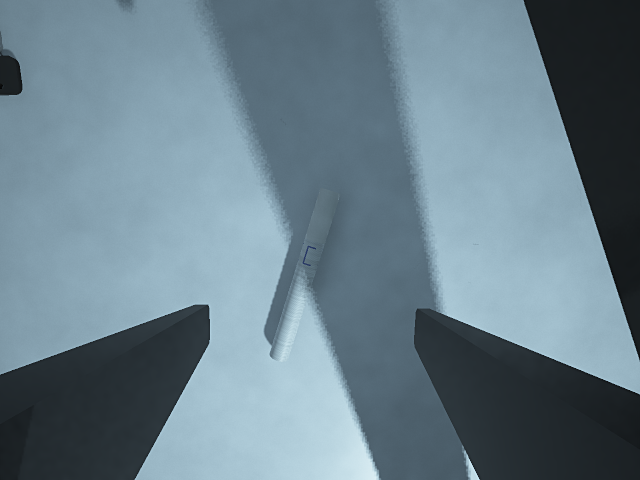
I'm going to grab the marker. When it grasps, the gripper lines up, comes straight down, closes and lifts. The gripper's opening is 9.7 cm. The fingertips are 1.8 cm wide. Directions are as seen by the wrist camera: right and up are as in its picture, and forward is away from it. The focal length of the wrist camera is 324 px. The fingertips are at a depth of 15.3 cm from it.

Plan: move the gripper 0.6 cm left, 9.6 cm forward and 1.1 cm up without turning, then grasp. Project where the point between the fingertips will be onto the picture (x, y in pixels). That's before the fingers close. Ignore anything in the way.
(307, 278)

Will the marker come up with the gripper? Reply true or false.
false
